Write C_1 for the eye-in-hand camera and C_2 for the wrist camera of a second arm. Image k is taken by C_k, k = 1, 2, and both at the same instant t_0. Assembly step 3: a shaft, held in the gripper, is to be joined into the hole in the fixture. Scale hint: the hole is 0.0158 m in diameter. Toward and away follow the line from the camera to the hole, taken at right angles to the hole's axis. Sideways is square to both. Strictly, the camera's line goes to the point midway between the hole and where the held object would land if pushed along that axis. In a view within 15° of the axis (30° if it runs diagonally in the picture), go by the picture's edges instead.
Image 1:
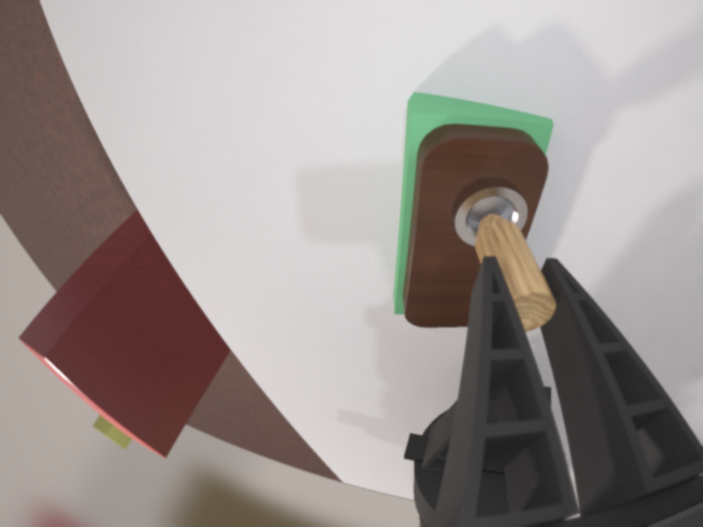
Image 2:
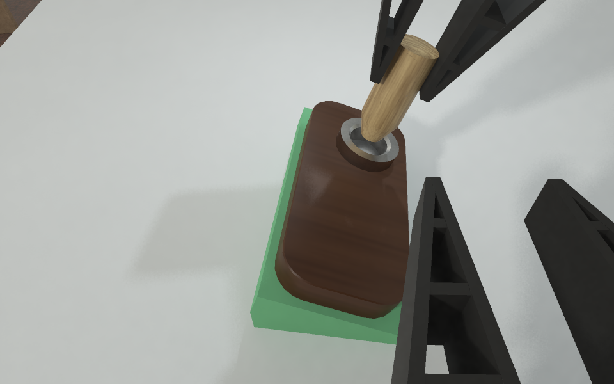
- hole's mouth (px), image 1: (491, 219)
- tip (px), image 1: (491, 224)
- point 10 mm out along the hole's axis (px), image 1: (499, 239)
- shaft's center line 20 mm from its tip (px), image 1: (508, 265)
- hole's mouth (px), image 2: (370, 138)
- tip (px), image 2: (370, 135)
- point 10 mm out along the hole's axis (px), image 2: (380, 120)
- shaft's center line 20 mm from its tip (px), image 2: (393, 93)
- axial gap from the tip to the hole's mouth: 2.0 mm
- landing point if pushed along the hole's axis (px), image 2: (368, 139)
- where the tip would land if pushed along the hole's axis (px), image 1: (489, 220)

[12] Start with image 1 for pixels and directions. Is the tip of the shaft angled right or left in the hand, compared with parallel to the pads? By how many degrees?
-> 0°

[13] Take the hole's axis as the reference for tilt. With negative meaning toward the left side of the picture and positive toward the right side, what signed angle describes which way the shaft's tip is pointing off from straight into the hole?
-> -2°

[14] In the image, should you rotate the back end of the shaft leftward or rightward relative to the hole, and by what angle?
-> Leftward, 2°

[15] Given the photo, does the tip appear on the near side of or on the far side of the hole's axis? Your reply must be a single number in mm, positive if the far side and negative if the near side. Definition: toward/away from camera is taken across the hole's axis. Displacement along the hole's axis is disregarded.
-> +0.1

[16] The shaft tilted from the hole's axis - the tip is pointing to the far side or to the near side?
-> far side

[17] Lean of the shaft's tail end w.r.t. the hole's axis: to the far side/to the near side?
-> near side
